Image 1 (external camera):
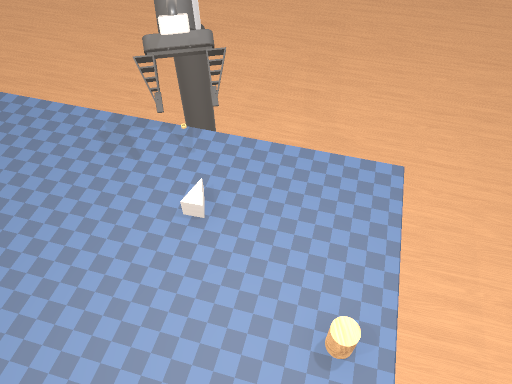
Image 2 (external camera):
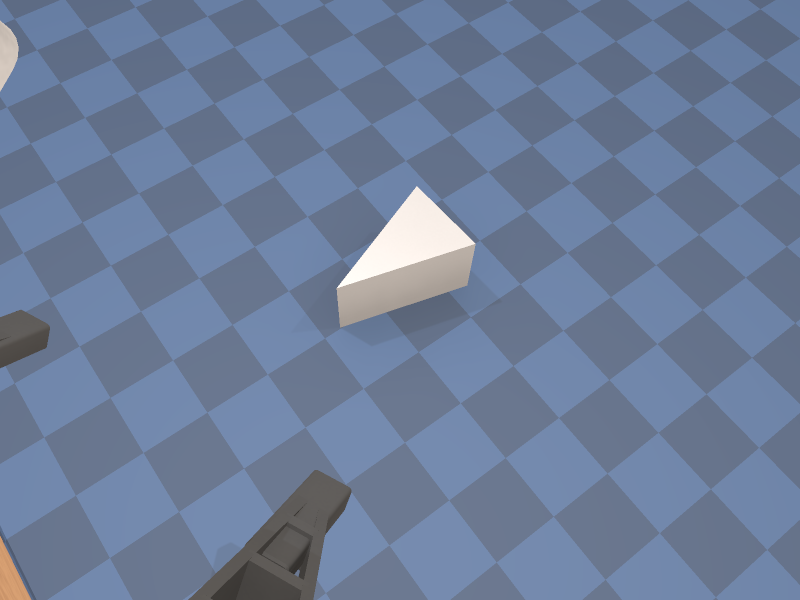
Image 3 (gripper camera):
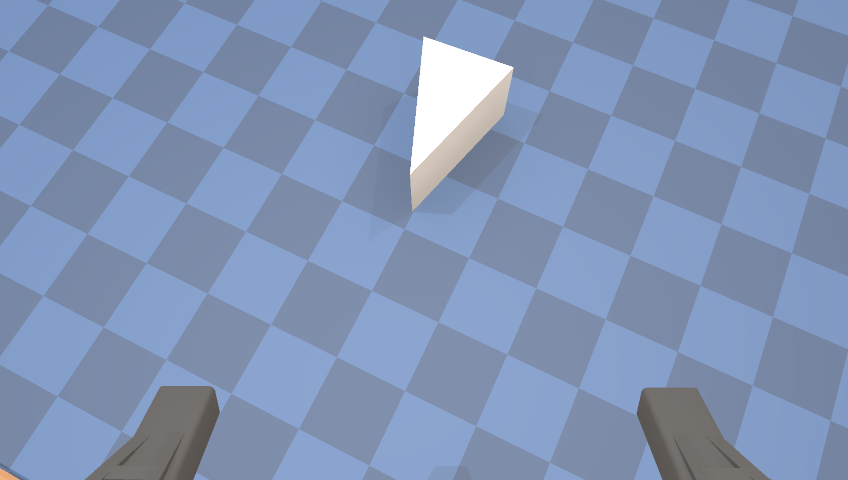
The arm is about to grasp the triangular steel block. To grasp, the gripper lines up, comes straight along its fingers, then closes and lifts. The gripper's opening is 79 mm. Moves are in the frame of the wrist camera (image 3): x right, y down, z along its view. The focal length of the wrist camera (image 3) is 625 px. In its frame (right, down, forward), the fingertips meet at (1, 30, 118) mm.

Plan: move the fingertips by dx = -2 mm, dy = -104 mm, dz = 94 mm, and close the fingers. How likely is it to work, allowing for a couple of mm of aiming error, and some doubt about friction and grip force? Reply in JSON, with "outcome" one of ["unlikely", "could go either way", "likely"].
{"outcome": "unlikely"}

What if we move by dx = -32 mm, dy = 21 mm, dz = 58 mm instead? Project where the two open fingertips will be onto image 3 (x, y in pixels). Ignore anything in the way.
(172, 420) and (454, 421)

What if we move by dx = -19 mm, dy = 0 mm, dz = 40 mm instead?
(193, 358) and (506, 359)

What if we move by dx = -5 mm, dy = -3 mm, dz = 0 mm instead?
(194, 381) and (614, 382)

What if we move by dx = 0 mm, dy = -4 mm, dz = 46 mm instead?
(275, 338) and (578, 339)

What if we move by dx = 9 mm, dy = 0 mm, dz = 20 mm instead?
(288, 376) and (648, 377)

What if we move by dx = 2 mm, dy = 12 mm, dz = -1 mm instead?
(228, 466) and (651, 467)

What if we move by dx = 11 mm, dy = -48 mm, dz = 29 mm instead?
(304, 163) and (640, 163)
